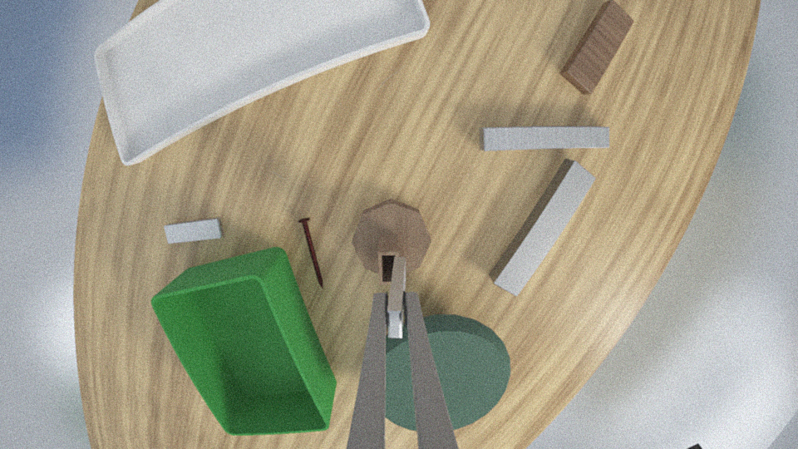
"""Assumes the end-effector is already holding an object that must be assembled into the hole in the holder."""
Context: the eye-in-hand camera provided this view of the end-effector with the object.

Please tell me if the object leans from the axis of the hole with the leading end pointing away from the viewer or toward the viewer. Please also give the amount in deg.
4.8° toward

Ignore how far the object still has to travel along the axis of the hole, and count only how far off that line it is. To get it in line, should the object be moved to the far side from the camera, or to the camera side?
To the far side from the camera, 4.7 mm.

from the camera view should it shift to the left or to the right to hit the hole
to the left

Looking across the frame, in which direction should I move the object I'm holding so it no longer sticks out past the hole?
To the left.
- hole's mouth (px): (388, 268)
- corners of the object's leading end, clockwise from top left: (396, 257), (403, 257), (403, 278), (396, 278)
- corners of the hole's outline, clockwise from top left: (381, 255), (395, 255), (396, 281), (382, 281)
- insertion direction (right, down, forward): [-0.03, -0.27, 0.96]
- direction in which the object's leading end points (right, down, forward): [0.04, -0.36, 0.93]
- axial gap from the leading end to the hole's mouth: 10.7 mm
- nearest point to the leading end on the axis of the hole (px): (388, 276)
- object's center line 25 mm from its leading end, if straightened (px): (401, 287)
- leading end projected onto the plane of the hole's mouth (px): (399, 261)
